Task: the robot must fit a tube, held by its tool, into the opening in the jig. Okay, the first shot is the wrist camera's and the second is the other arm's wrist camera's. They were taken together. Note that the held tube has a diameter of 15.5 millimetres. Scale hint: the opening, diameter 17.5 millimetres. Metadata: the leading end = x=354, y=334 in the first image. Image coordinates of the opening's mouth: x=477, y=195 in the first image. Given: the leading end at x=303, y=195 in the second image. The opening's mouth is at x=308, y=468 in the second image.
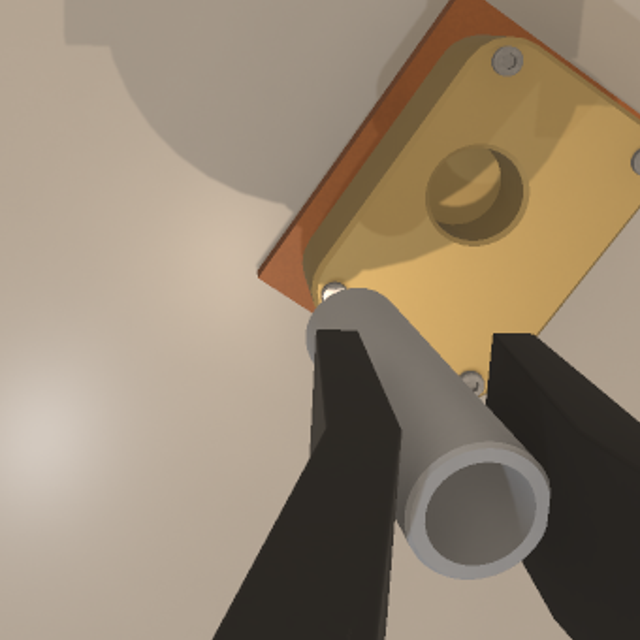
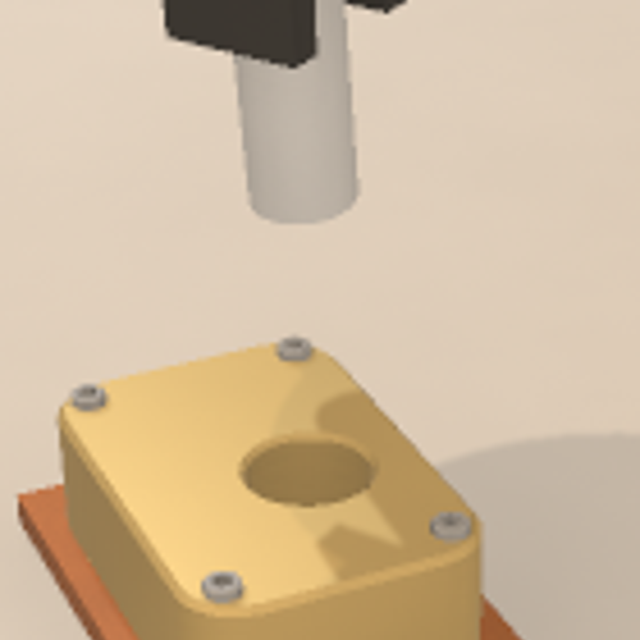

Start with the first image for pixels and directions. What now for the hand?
Swing the tube's back end 6 degrees to the left, pivoting on its leading end. Shift the tube 26.1 mm to the right and 16.8 mm toward the top of the picture. Then guide it straight in.
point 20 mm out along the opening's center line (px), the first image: x=515, y=221
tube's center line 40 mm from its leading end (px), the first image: x=446, y=465
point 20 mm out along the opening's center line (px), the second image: x=305, y=339
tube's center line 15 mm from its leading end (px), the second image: x=295, y=100
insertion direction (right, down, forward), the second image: [0.03, 0.81, 0.58]
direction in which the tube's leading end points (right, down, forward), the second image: [0.08, 0.76, 0.64]
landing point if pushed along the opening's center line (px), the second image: x=307, y=355
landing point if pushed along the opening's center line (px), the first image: x=332, y=284
